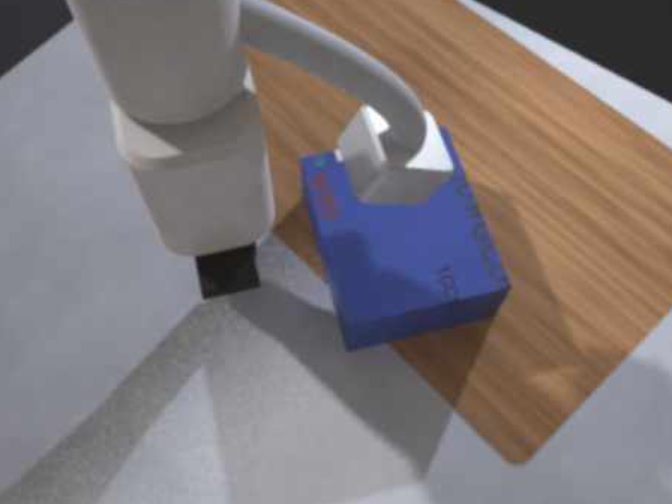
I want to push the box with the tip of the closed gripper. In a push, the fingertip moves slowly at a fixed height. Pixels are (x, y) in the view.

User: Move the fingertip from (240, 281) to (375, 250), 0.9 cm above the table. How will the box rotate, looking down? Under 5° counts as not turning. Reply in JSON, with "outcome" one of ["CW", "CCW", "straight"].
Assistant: {"outcome": "straight"}

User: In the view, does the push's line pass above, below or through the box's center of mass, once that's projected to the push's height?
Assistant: Through it

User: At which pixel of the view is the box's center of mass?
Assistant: (397, 237)

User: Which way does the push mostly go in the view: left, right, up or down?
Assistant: right
